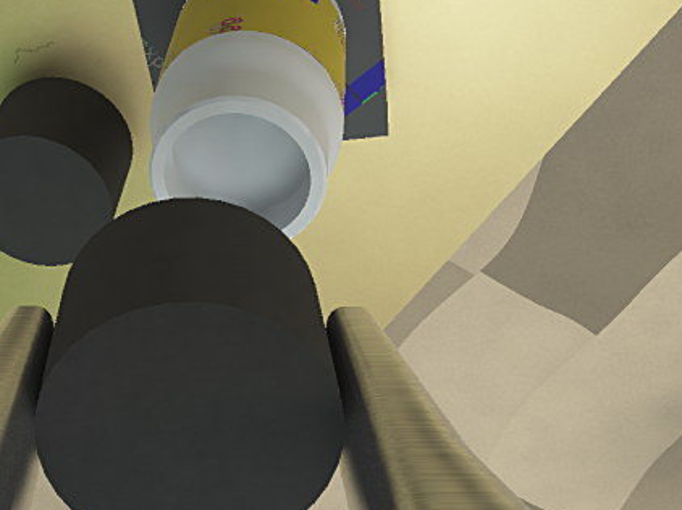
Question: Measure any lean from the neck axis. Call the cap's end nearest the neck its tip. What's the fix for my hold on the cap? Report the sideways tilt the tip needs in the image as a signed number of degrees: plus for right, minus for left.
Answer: 5.6°

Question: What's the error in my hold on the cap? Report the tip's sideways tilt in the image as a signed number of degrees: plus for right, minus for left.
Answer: -5.6°

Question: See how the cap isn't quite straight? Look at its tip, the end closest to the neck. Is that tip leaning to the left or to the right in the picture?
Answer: Left

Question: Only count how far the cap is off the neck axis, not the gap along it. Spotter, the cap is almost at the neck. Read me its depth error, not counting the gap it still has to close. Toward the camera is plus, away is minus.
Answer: +4.9 mm

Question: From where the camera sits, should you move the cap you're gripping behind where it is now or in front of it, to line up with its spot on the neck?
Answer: Behind

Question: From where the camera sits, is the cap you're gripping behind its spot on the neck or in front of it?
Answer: In front

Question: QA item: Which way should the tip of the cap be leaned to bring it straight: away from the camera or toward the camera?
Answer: The tip should be leaned 11.1° toward the camera.

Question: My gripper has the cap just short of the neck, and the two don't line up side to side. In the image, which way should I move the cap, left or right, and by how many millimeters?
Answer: Right, 3.4 mm
